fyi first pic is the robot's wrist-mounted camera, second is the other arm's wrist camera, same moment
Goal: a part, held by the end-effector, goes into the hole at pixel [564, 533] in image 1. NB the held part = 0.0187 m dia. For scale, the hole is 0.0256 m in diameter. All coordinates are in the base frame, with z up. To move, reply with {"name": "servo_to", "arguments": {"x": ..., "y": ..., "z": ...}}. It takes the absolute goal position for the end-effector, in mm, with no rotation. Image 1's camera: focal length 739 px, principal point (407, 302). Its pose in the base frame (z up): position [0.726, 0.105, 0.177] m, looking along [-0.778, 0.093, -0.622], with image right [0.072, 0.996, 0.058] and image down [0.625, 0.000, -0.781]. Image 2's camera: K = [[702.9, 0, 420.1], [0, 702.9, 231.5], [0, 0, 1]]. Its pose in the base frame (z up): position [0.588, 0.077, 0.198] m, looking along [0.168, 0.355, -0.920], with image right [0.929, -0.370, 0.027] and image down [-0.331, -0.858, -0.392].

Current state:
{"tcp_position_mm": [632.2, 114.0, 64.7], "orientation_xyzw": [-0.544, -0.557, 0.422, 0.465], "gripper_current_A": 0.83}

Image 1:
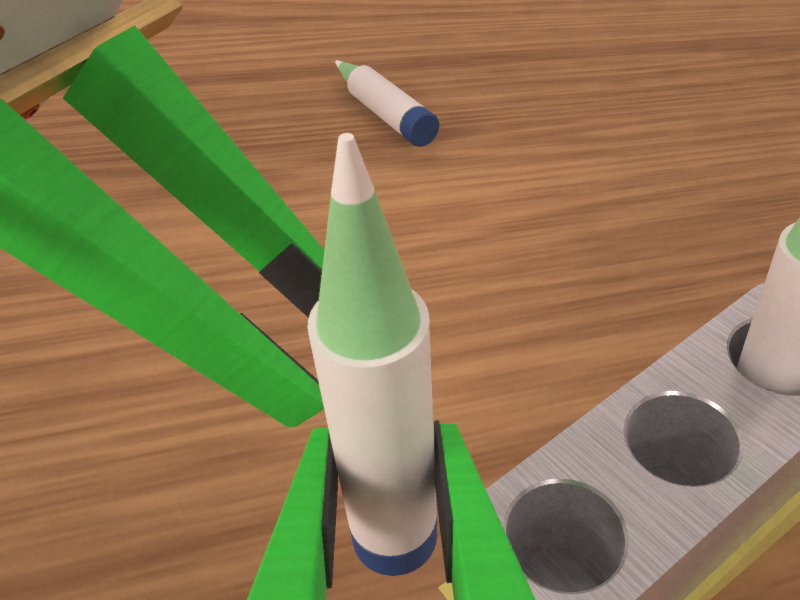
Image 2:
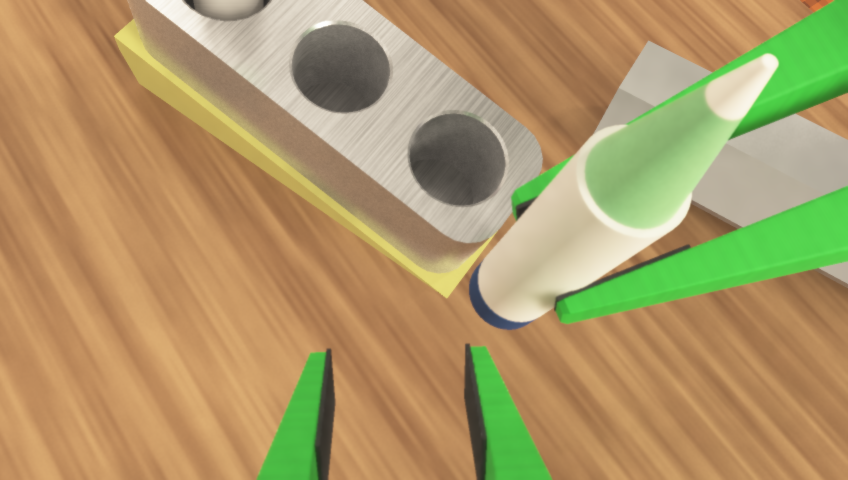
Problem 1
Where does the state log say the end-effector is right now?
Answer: [632.2, 114.0, 64.7]
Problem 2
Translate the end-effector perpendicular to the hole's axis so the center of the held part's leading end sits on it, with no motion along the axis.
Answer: {"name": "servo_to", "arguments": {"x": 635.4, "y": 150.6, "z": 70.7}}
